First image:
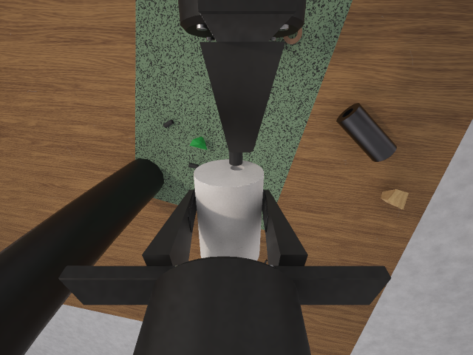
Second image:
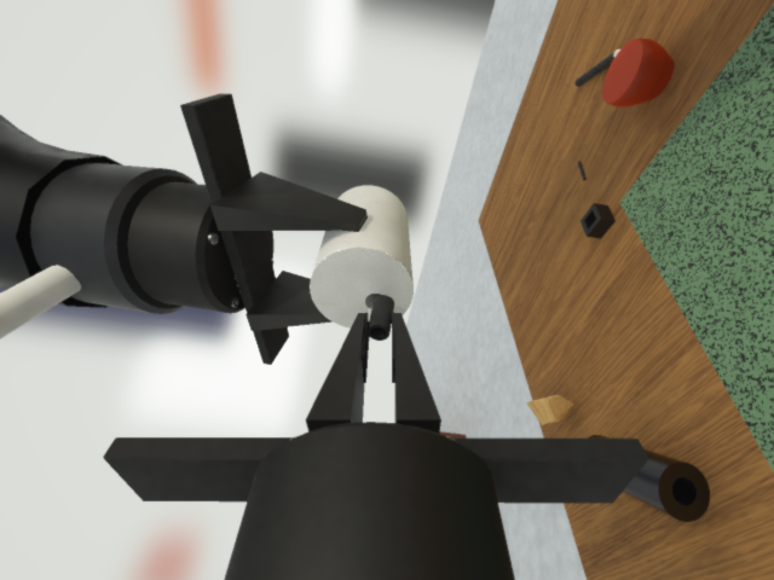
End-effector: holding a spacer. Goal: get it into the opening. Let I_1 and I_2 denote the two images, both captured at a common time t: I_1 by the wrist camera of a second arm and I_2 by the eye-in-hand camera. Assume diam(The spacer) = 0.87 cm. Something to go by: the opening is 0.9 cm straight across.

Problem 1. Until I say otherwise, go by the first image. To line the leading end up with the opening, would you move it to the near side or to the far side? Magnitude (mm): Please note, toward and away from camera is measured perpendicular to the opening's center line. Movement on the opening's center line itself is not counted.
3.5 mm to the near side
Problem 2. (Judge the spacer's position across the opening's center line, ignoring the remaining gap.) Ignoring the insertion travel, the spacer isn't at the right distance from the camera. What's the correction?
Bring it closer to the camera.
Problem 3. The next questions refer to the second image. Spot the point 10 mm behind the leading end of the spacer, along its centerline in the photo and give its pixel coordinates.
[380, 319]
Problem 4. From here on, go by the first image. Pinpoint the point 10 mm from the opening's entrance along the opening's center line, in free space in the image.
[237, 152]
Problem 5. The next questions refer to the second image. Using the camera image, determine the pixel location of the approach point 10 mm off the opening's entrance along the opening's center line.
[374, 317]
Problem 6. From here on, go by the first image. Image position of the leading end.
[235, 162]
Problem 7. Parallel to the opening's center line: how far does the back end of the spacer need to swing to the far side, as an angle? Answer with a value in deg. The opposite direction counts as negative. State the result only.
6.3
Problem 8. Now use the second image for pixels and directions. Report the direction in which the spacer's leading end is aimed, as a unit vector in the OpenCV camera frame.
[0.12, -0.60, 0.79]
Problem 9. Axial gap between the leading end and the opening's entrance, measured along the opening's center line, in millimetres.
2.1 mm
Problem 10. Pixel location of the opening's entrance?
[375, 301]
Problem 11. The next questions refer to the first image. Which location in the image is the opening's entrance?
[237, 167]
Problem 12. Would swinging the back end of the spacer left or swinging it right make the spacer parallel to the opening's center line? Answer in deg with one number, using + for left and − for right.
0.1
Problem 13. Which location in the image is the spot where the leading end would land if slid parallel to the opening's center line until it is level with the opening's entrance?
[235, 165]
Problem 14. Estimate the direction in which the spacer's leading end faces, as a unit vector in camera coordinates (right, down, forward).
[0.00, 0.86, 0.51]
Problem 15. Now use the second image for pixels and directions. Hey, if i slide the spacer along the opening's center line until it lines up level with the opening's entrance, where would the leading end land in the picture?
[384, 300]
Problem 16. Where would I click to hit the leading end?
[384, 303]
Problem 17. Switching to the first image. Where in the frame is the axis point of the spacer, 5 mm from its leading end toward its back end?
[235, 155]
